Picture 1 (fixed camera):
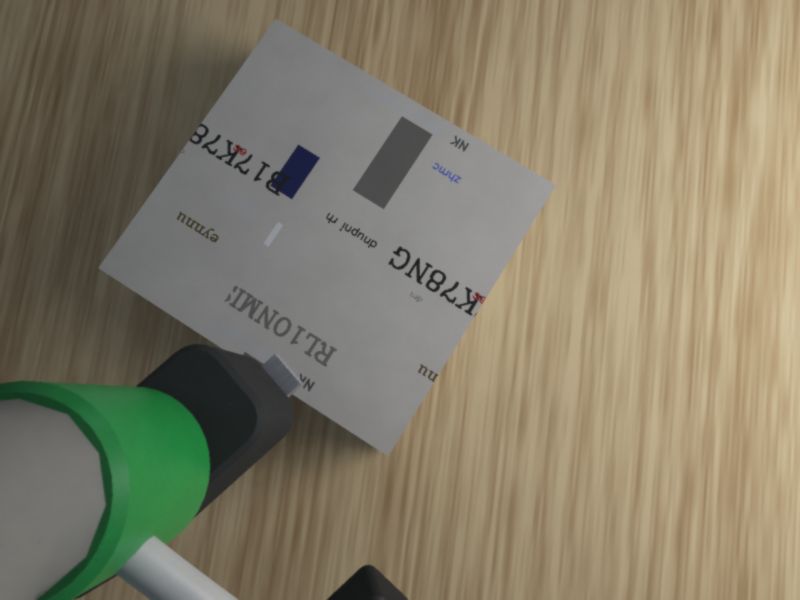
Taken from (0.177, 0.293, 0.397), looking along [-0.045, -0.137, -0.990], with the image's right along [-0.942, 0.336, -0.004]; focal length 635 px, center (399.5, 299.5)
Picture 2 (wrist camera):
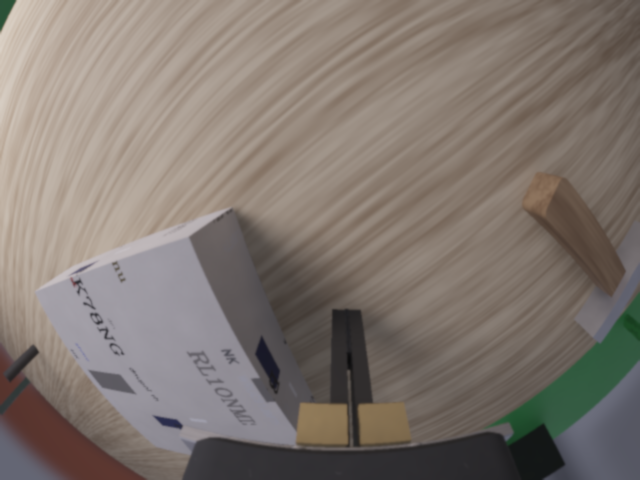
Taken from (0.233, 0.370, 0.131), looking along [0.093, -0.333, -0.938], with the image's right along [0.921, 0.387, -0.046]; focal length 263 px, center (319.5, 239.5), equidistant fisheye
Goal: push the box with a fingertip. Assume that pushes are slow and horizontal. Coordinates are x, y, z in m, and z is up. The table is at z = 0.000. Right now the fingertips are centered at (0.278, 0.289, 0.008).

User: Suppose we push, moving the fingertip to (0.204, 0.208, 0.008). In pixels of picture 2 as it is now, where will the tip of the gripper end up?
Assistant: (205, 357)

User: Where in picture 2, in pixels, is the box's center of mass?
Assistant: (172, 373)

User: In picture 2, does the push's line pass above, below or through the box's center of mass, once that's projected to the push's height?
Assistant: Through it

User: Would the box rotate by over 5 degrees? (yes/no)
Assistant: no

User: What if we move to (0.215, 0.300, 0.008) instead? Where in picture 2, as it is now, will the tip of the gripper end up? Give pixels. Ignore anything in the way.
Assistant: (248, 260)

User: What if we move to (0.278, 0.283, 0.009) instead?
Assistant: (341, 326)
